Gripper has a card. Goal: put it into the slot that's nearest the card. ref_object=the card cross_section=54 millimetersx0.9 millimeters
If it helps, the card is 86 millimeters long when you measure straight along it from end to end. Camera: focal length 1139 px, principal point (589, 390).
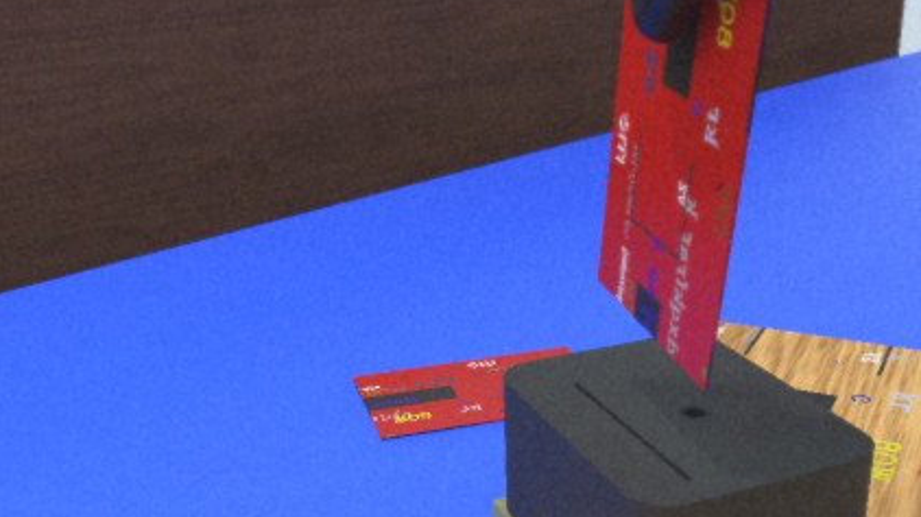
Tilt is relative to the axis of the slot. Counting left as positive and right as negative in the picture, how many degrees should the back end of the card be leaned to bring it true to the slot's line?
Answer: 5.1°
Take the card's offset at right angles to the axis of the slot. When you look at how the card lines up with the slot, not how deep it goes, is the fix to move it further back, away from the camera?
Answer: No
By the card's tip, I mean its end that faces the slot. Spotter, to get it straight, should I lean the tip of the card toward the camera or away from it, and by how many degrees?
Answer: Toward the camera, 5.2°
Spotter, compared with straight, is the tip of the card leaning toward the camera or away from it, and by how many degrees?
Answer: Away from the camera, 5.2°
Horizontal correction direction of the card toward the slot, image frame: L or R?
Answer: L
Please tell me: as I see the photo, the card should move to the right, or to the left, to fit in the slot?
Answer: To the left
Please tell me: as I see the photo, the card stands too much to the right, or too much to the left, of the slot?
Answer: Too much to the right
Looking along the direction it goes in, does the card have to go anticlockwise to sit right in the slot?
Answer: Yes
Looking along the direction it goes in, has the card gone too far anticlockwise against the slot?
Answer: No
